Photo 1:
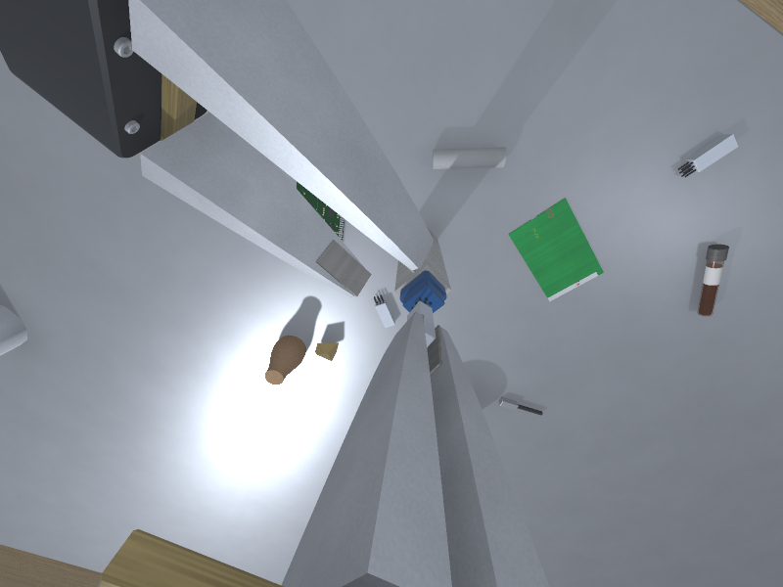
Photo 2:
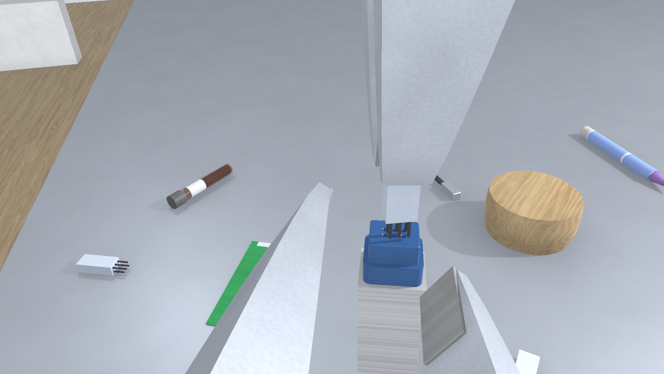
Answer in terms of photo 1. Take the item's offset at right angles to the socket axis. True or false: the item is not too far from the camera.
True
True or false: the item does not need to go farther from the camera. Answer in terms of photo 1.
False
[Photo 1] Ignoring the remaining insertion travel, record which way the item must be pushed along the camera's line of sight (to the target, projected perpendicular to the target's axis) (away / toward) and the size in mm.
Away, 1 mm
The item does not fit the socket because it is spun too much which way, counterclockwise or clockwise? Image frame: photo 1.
counterclockwise
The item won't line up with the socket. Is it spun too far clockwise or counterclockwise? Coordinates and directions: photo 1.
It's spun 13° too far counterclockwise.
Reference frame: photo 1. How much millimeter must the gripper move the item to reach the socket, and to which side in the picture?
3 mm to the right
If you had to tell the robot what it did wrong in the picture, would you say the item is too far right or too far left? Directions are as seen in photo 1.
I'd say it's too far left.
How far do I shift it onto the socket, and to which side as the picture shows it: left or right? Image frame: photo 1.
3 mm to the right
